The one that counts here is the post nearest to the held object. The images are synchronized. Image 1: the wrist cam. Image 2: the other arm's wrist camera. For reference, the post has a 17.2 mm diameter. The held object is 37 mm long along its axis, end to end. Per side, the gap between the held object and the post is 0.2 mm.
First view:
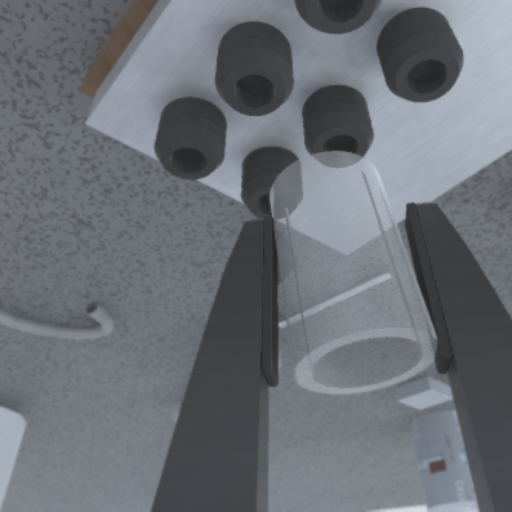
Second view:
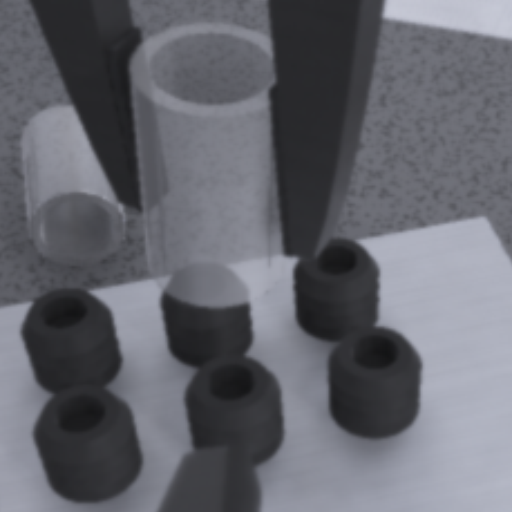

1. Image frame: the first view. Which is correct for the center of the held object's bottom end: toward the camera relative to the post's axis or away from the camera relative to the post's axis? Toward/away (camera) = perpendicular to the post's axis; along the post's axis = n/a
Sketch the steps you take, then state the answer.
The first view: leading end at (325, 191), post at (340, 148)
The second view: leading end at (217, 259), post at (231, 382)
Let g be the gap along the axis, d the offset away from the first view's camera, and s the offset to the right in the first view
s ≈ -4.7 mm
In the first view it looks 8.2 mm out along the axis: 0.68 g + 0.73 d + 0.02 s = 8.2
In the second view it looks 20.4 mm out along the axis: 0.69 g - 0.6 d - 0.4 s = 20.4
Solving: g = 20.3 mm, d = -7.5 mm
So: Toward
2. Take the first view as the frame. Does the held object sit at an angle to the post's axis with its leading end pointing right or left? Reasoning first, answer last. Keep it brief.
Leading end at (325, 191)
30 mm back along its center line: (357, 325)
If it were straight, that would be at (341, 328)
The difference has a component of 16.5 px right
At about 6.19 px/mm, that's 16.5 / 6.19 = 2.7 mm
Its rear end leans asin(2.7 / 30) = 5° that way, so its leading end points left
So: Left
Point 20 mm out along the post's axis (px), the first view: (350, 211)
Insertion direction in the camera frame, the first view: [-0.05, -0.75, 0.66]
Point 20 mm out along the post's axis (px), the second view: (220, 296)
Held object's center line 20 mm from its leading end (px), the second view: (214, 162)
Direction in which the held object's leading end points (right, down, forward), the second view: [-0.08, 0.64, 0.76]
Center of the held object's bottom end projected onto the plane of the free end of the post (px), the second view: (228, 346)
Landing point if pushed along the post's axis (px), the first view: (317, 127)
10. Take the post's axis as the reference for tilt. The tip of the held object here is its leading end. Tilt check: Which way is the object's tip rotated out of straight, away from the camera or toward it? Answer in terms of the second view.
The tip is rotated 3° away from the camera.
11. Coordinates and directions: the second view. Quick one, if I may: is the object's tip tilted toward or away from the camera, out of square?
Away
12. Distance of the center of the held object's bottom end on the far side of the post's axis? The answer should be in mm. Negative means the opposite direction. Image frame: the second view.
8.9
